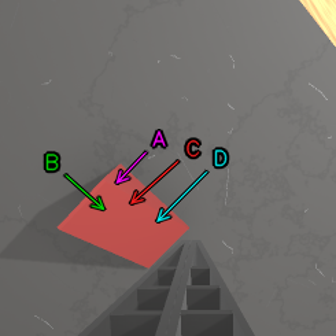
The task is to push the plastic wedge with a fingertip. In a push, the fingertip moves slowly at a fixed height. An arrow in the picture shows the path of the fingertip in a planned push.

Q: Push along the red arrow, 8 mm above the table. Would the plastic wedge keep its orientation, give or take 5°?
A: Yes.
